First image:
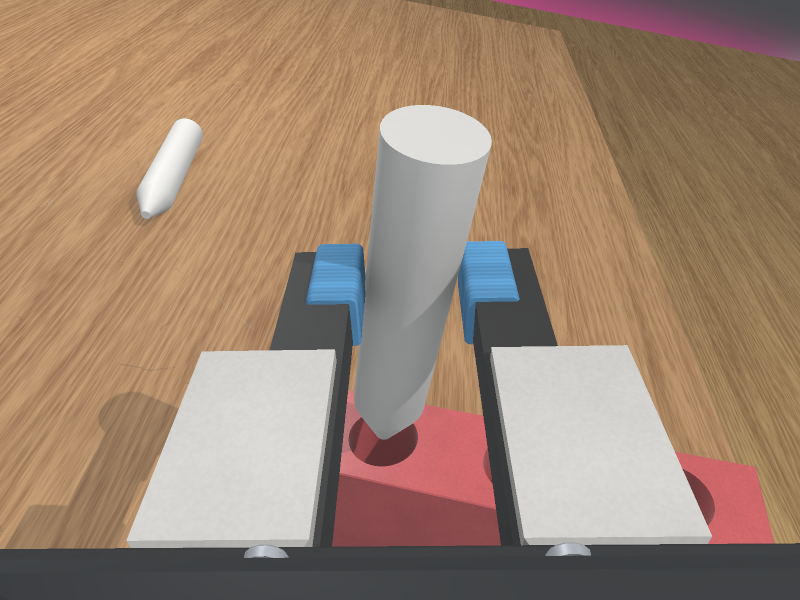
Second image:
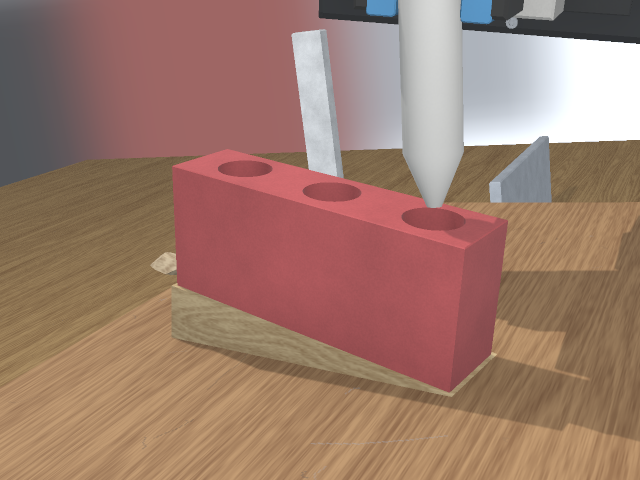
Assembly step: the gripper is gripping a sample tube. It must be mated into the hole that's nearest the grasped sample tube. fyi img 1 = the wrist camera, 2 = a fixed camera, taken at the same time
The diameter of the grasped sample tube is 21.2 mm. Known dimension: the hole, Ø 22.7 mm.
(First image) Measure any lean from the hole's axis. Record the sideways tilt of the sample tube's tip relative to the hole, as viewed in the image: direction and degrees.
Left, 7°
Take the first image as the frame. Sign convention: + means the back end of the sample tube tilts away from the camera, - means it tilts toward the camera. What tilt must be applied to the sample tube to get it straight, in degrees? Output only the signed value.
+8
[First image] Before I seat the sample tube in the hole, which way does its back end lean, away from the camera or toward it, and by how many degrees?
Toward the camera, by 8 degrees.
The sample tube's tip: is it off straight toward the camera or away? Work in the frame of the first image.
Away, by 8°.
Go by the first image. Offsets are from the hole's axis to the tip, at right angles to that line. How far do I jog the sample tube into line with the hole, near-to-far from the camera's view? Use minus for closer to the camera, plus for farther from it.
+1 mm
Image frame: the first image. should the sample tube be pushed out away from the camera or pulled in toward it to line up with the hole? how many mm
pushed out away from the camera, 1 mm
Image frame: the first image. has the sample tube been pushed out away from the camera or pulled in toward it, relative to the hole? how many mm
pulled in toward the camera, 1 mm
